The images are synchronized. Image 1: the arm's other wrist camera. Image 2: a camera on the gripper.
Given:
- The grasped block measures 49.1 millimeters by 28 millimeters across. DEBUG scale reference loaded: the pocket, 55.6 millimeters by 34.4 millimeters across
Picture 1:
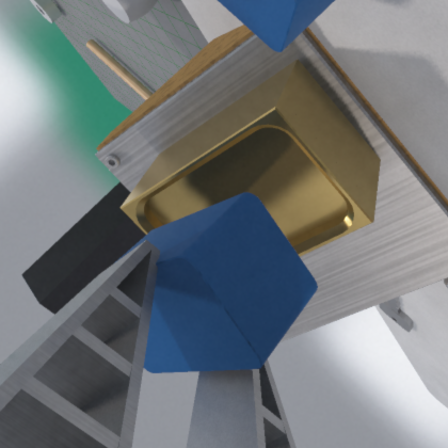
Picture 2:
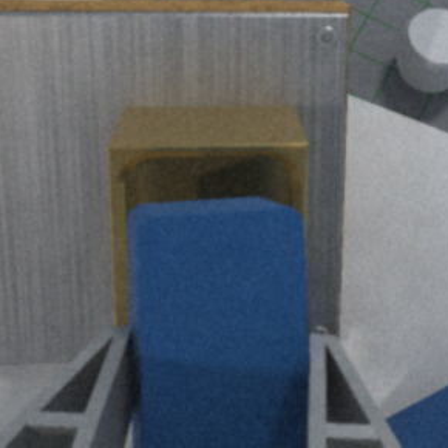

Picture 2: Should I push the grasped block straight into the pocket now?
Not yet. Swing the grasped block's tail end 10° left and 17° away from the camera, pivoting on its leading end. Then push it straight in.
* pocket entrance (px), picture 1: (237, 215)
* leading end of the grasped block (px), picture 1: (225, 257)
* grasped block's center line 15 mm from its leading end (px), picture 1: (187, 297)
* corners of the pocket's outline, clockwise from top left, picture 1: (132, 211), (273, 122), (357, 219), (209, 290)
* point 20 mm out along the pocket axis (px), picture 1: (216, 265)
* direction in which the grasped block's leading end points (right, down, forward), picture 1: [0.57, -0.44, 0.70]
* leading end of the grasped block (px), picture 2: (204, 329)
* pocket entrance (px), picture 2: (210, 284)
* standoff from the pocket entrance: 16.5 mm
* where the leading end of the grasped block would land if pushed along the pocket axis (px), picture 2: (205, 287)
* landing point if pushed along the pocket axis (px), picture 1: (242, 216)
